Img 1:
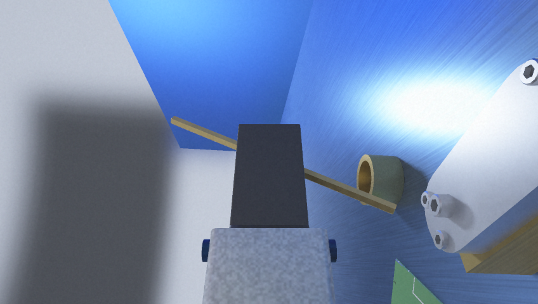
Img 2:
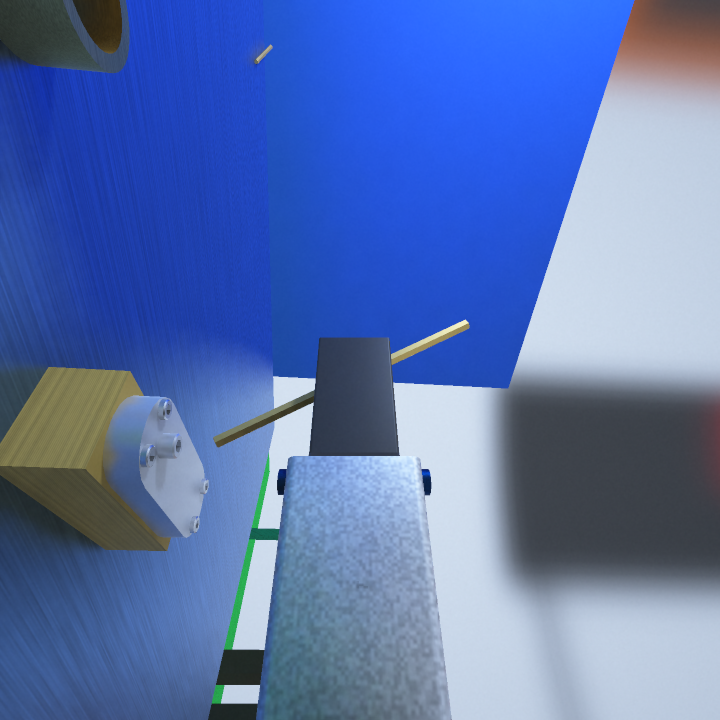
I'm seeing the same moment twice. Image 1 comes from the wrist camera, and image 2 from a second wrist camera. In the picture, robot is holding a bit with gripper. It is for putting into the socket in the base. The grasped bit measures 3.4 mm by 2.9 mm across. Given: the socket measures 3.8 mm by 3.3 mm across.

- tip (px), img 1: [395, 209]
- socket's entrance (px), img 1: [434, 205]
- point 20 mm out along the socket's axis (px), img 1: [363, 202]
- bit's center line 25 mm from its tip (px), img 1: [314, 177]
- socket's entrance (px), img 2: [178, 446]
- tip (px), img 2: [215, 442]
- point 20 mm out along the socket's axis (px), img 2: [255, 449]
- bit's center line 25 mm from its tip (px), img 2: [303, 401]
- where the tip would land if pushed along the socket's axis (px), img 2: [175, 441]
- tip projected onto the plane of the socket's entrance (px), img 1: [429, 211]

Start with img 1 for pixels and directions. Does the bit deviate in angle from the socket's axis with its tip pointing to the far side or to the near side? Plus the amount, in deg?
22 degrees to the near side

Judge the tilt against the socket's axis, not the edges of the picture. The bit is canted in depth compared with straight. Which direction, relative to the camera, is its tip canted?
Toward the camera

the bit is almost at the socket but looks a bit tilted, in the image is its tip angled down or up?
its tip is angled down.

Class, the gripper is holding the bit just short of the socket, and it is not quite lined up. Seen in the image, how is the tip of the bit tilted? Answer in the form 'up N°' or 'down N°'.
down 21°

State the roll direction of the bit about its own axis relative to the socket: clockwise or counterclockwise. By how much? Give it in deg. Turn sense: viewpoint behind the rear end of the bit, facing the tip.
0 degrees

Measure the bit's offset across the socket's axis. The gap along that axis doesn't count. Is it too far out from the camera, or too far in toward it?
Too far out from the camera, 3 mm.

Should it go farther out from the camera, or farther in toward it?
Farther in toward the camera, 3 mm.

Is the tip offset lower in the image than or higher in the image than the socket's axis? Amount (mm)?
2 mm lower

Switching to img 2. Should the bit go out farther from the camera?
Yes

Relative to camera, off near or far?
Near
